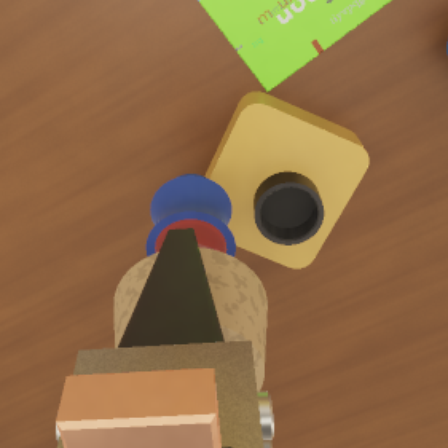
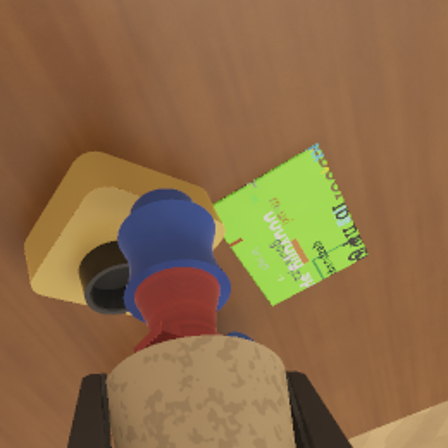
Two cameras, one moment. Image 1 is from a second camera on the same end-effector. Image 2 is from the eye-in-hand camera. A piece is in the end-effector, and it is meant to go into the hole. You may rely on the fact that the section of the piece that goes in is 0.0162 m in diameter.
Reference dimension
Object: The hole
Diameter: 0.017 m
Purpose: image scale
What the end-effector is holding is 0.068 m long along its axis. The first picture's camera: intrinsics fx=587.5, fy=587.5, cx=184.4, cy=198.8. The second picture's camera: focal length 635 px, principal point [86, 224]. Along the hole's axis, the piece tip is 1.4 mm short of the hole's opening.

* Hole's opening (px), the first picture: [289, 214]
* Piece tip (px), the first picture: [191, 196]
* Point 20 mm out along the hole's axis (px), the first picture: [295, 246]
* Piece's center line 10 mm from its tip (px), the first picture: [191, 214]
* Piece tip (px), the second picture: [162, 211]
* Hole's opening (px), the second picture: [121, 290]
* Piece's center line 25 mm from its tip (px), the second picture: [176, 291]
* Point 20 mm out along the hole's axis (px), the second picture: [139, 348]
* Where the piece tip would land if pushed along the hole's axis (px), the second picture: [160, 207]
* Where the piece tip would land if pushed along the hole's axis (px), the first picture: [191, 194]
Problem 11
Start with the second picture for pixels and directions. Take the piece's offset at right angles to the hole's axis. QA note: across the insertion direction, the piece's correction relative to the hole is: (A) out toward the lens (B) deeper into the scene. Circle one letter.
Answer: B
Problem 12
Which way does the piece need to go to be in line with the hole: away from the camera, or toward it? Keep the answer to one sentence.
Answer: It needs to go away from the camera.
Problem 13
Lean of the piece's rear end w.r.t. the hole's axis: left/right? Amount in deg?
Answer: Left, 9°
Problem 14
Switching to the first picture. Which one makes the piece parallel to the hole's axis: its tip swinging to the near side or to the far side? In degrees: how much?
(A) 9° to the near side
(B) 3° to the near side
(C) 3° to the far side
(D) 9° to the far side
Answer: D
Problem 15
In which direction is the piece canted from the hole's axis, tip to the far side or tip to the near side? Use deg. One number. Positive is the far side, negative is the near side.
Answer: -9
